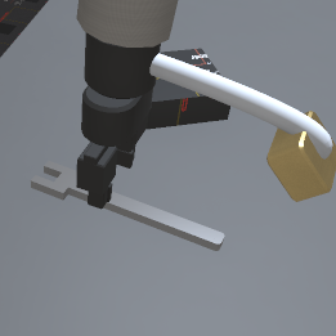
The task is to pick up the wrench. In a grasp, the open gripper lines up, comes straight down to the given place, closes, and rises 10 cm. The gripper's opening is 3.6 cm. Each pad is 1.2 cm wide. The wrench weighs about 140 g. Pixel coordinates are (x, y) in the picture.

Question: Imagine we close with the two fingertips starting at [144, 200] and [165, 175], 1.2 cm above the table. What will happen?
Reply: The fingers miss it, and close on air.
